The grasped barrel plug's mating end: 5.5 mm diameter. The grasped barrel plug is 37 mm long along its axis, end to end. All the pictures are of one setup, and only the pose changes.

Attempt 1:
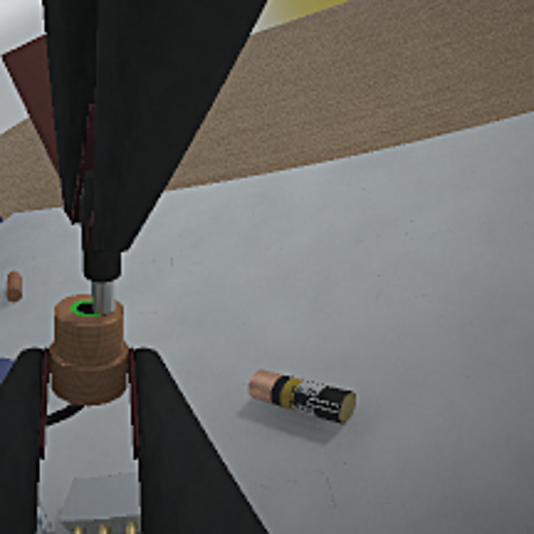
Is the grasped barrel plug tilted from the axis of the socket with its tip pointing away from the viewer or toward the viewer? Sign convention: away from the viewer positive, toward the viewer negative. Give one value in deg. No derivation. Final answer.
6
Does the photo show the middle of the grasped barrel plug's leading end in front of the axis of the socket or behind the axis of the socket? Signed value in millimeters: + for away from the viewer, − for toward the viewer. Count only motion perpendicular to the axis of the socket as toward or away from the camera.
-2
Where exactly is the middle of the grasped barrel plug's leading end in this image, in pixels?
(103, 310)

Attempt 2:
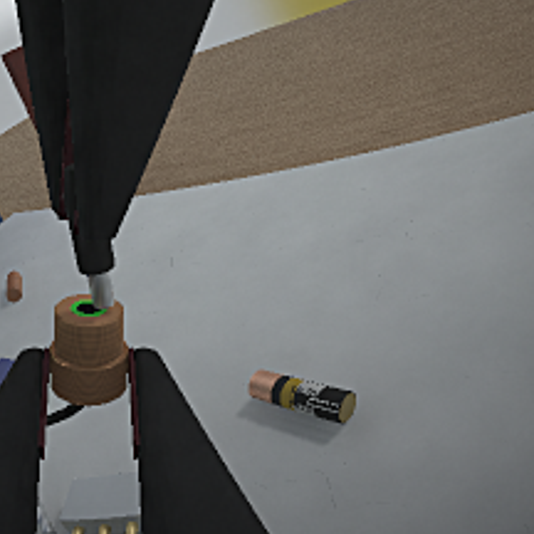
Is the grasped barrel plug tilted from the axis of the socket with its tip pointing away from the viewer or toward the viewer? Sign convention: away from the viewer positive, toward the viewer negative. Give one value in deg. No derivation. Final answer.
1
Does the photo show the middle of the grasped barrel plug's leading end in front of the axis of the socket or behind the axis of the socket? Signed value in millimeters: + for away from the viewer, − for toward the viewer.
-1
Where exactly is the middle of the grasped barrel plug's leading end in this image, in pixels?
(104, 305)

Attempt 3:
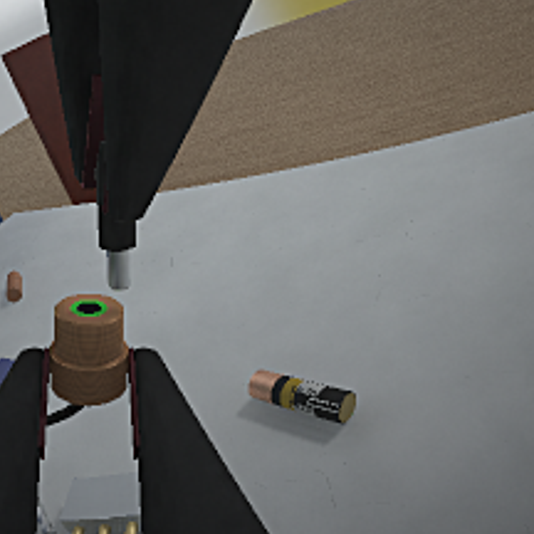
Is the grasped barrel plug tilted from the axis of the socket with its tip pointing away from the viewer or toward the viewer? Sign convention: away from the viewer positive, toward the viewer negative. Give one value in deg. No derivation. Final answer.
-8
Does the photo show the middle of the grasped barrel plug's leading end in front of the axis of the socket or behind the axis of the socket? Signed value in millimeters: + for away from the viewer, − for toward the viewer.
0
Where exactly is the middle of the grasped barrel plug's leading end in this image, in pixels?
(119, 288)

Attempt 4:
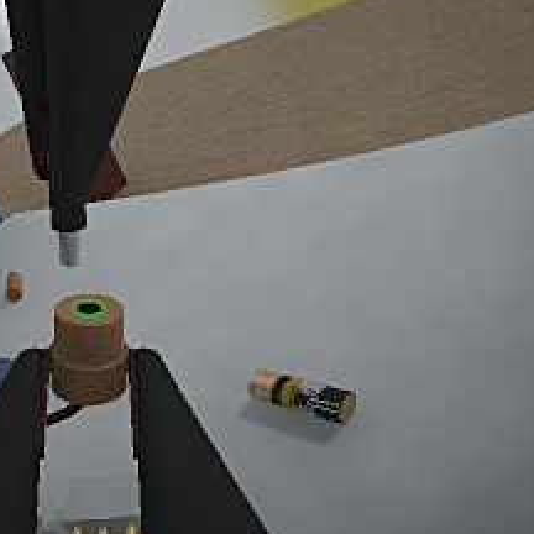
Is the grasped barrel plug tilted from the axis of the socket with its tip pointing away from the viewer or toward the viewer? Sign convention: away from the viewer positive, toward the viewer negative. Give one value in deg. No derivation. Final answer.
1
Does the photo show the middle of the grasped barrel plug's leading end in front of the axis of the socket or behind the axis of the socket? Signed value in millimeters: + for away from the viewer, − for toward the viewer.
10
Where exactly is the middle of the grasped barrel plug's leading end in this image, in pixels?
(70, 264)

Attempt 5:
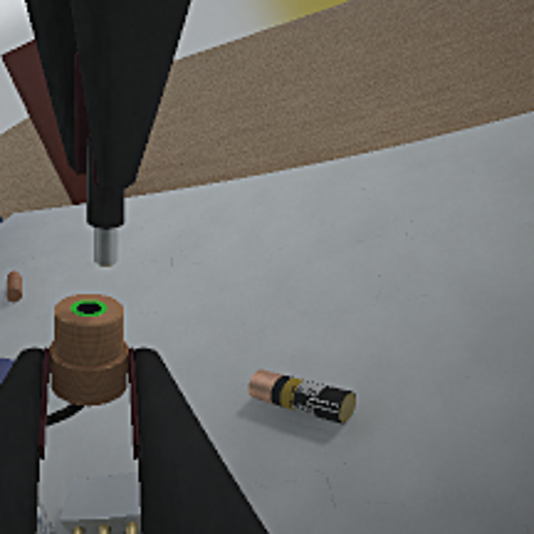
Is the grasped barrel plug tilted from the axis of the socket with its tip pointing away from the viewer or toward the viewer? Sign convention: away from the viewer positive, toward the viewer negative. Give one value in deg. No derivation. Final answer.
0
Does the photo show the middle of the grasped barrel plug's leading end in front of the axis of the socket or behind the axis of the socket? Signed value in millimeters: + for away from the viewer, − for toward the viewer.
1
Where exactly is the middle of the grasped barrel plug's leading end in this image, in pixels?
(105, 264)

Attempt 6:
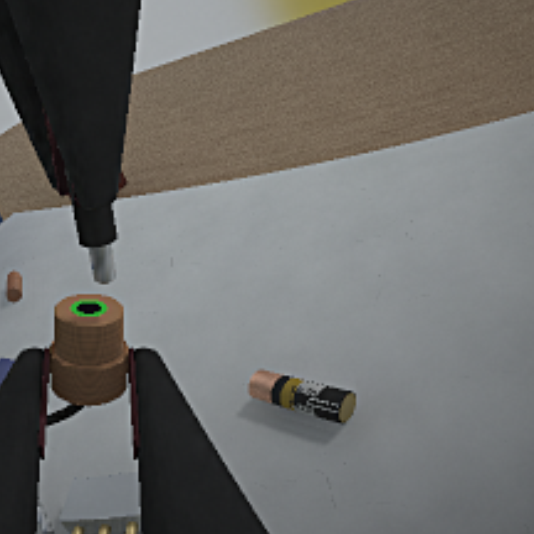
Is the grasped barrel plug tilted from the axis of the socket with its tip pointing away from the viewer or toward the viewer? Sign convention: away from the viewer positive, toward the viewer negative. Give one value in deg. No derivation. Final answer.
2
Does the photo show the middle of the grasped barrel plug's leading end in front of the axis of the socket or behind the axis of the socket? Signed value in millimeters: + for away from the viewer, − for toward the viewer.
-3
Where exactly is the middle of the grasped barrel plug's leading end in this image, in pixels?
(105, 280)
